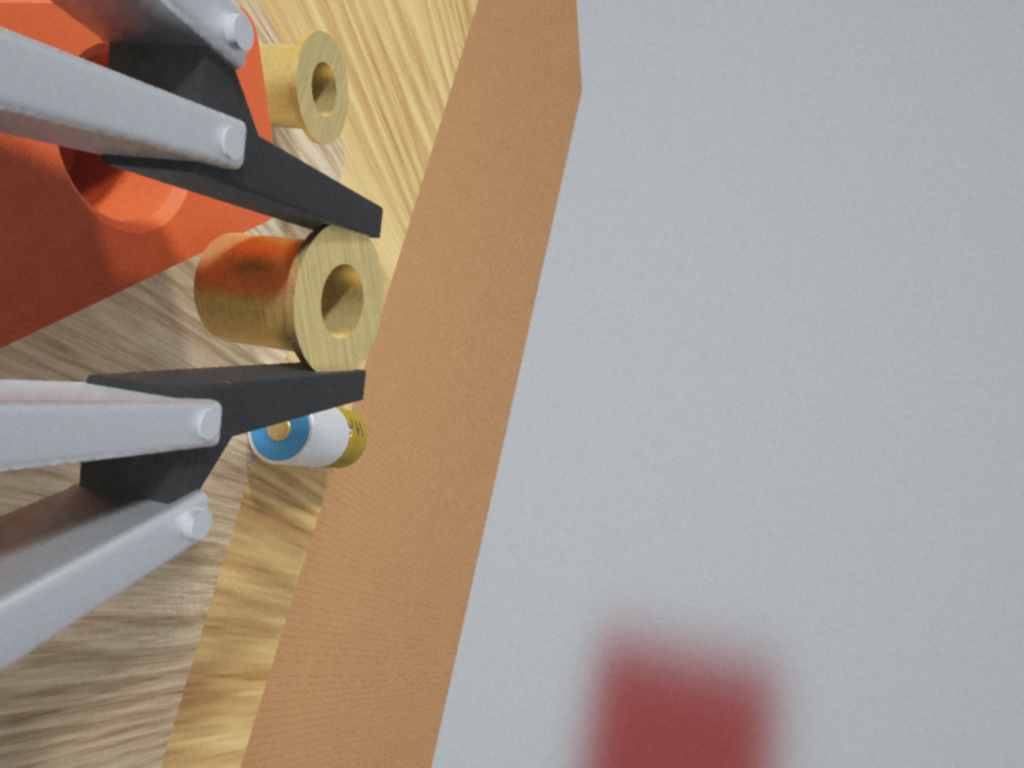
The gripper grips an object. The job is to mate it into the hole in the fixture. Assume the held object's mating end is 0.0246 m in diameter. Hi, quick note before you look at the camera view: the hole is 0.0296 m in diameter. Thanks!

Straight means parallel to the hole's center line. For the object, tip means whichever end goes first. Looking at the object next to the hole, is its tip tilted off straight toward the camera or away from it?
Its tip is tilted off away from the camera.
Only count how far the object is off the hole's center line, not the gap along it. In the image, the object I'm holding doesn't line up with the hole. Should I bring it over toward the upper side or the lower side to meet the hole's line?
upper
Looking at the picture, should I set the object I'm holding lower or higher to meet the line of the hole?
higher
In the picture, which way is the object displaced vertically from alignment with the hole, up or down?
Down
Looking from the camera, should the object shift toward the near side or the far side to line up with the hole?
Near side
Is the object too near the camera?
No
